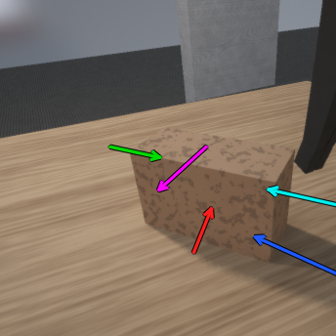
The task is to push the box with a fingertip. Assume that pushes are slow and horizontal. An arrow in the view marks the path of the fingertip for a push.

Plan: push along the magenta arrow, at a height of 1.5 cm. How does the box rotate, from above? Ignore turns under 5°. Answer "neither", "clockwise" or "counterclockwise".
counterclockwise
